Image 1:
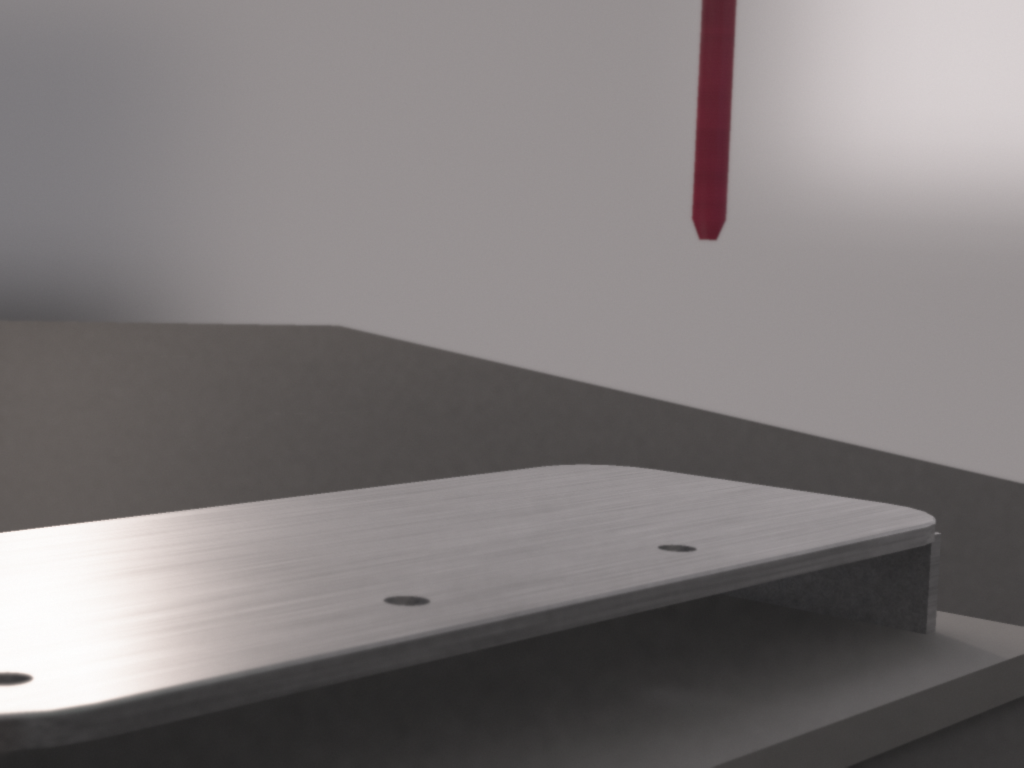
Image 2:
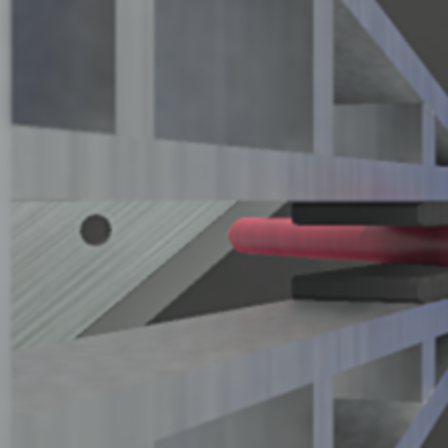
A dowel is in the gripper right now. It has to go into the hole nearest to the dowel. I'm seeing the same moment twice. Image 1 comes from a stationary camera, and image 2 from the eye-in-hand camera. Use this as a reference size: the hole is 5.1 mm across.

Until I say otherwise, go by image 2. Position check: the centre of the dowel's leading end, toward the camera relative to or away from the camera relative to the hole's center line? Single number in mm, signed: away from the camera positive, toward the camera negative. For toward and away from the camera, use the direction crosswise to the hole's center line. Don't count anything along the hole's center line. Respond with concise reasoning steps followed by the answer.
Image 2: tip at [234, 234], hole at [95, 230]
Image 1: tip at [708, 240], hole at [677, 548]
Let g be the gap along the axis, d the offset away from image 2's camera, and s the offset downward in image 2
s ≈ -0.3 mm
In image 2 it looks 17.2 mm out along the axis: 0.38 g + 0.93 d = 17.2
In image 1 it looks 39.8 mm out along the axis: 0.98 g + 0.04 d - 0.17 s = 39.8
Solving: g = 40.5 mm, d = 2.0 mm
Answer: +2.0

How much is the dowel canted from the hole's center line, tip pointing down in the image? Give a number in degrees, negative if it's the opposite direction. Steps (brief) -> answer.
Tip at [234, 234]
30 mm back along its center line: [369, 241]
If it were straight, that would be at [369, 241]
The difference has a component of 0.0 px down in the image
At about 9.06 px/mm, that's 0.0 / 9.06 = 0.0 mm
Its back end leans asin(0.0 / 30) = 0° that way
Answer: 0
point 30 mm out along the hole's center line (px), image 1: [687, 319]
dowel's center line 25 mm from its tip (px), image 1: [717, 44]
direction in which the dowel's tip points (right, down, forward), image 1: [-0.04, 1.00, 0.09]
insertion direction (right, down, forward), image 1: [-0.04, 1.00, 0.09]
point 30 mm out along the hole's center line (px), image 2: [182, 234]
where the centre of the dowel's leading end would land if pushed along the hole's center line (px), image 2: [110, 228]
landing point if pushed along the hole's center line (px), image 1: [693, 548]

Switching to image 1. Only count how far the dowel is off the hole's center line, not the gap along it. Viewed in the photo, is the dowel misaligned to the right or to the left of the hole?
Right

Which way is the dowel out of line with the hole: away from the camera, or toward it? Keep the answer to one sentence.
It is out of line away from the camera.
